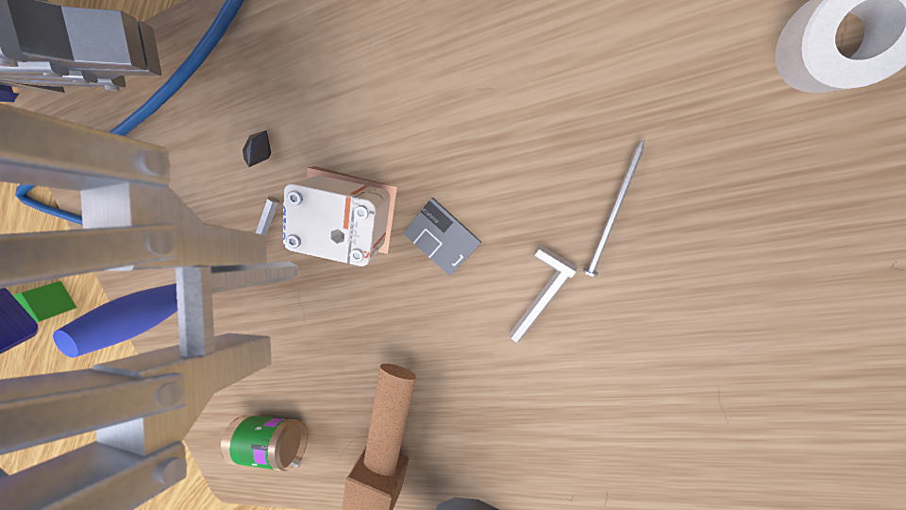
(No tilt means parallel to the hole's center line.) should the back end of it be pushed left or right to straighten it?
left
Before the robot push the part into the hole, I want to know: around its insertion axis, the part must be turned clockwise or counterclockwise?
Clockwise
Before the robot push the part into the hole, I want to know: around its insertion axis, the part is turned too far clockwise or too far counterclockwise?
Too far counterclockwise
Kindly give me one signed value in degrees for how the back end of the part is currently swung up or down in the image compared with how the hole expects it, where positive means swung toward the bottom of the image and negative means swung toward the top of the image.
-20°
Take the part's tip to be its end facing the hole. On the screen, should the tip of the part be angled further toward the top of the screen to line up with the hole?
Yes
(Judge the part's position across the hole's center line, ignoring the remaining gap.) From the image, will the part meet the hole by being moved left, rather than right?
No
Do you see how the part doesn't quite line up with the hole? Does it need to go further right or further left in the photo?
It needs to go further right.
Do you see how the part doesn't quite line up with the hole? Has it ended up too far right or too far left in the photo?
It's ended up too far left.
